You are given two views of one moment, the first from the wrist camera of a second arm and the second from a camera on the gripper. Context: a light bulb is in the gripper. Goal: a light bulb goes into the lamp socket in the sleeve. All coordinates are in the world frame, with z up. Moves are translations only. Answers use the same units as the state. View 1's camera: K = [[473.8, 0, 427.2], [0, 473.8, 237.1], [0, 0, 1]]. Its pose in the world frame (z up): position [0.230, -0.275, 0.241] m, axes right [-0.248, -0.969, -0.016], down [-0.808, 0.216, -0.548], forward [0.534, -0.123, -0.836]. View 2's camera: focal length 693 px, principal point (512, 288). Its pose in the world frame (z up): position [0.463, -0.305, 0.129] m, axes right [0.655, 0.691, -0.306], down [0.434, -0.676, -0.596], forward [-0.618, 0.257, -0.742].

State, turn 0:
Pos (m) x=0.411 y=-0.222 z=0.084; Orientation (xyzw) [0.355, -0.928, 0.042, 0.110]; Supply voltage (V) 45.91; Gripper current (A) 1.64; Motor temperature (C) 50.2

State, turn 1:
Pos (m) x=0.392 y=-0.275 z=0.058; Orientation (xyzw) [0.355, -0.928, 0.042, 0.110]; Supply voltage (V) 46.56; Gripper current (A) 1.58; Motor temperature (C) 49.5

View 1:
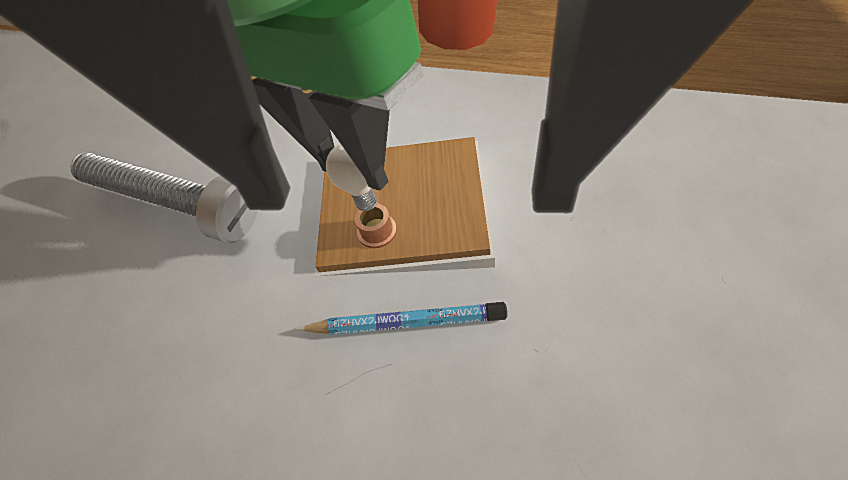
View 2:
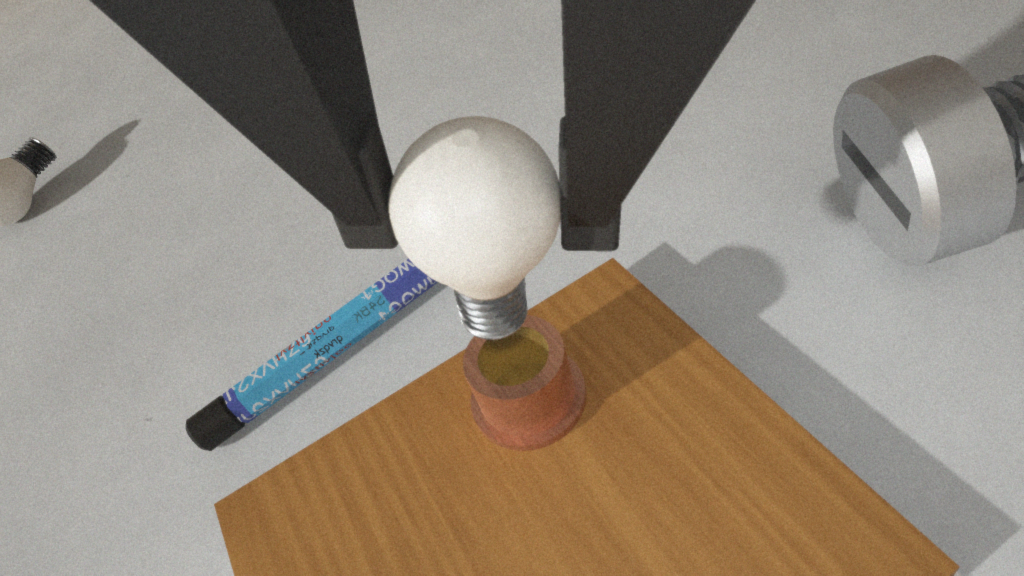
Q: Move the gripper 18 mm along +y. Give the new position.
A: x=0.392 y=-0.257 z=0.058
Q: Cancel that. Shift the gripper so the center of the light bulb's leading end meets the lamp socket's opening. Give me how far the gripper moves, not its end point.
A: x=0.000 y=-0.001 z=-0.012
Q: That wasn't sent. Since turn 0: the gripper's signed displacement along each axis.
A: x=-0.019 y=-0.053 z=-0.026
